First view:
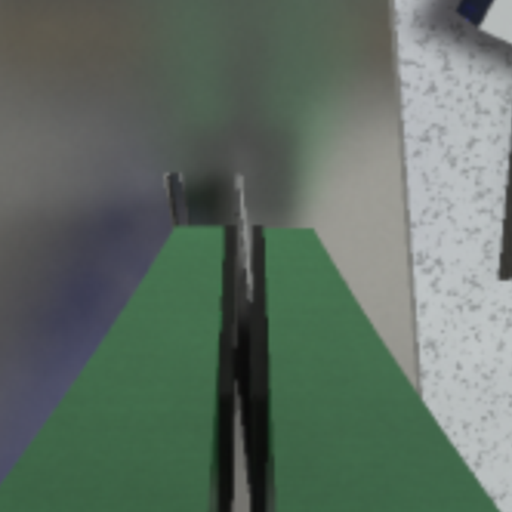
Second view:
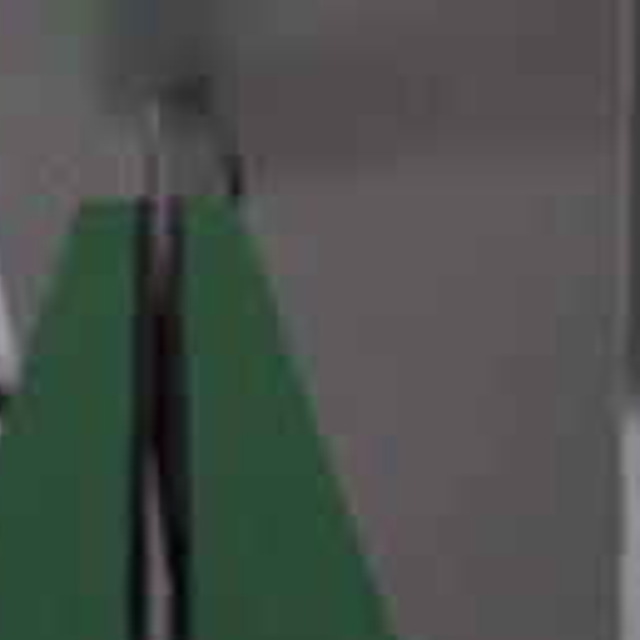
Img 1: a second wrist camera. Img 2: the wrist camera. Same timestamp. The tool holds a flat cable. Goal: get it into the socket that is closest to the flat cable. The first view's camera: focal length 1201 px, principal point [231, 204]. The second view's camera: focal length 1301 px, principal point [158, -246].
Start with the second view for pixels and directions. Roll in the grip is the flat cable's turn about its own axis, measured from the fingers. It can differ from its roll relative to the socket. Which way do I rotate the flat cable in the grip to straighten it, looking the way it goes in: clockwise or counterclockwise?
clockwise

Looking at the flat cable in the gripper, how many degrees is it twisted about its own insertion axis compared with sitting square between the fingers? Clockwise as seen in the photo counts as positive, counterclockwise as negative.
-5°

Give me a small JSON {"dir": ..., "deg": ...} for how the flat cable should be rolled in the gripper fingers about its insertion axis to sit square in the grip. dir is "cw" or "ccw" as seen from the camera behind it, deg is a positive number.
{"dir": "cw", "deg": 5}

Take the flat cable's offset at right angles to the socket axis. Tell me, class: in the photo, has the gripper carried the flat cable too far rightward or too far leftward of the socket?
It has carried it too far leftward.

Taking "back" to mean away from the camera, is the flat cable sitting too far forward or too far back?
too far back
